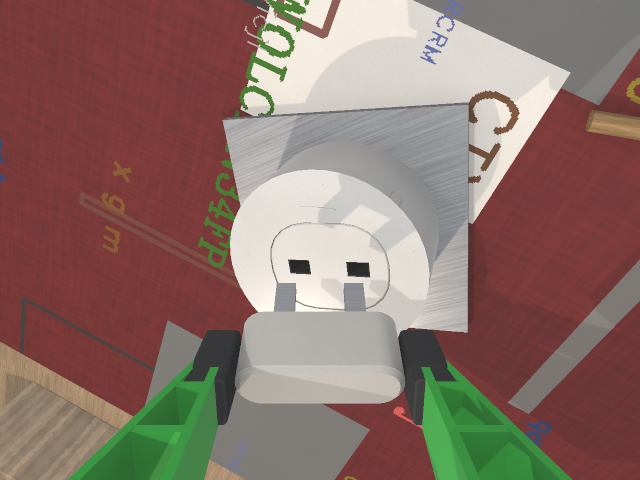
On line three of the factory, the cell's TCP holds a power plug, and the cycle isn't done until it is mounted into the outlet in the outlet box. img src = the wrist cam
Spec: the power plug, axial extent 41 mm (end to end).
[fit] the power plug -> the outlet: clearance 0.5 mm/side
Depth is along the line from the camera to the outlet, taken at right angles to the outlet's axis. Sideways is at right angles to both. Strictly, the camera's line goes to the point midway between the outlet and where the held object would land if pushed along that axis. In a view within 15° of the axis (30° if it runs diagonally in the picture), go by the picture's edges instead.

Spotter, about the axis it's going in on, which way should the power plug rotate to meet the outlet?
Counterclockwise
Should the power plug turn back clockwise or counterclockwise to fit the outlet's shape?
counterclockwise
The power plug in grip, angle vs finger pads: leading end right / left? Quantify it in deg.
0°
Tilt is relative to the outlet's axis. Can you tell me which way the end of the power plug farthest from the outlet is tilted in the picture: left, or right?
Right
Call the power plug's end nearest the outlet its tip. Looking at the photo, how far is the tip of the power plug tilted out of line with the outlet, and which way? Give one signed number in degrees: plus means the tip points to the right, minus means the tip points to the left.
-19°
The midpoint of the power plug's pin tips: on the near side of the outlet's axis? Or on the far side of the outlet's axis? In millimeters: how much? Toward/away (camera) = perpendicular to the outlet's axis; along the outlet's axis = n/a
Near side, 1.9 mm
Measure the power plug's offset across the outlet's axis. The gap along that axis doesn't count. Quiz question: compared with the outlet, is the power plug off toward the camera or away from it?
Toward it
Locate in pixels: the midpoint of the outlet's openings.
(328,268)
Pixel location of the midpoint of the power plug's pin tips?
(319,286)
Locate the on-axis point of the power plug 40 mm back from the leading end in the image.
(319,386)
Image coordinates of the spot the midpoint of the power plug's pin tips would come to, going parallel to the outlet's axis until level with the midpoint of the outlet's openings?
(332,265)
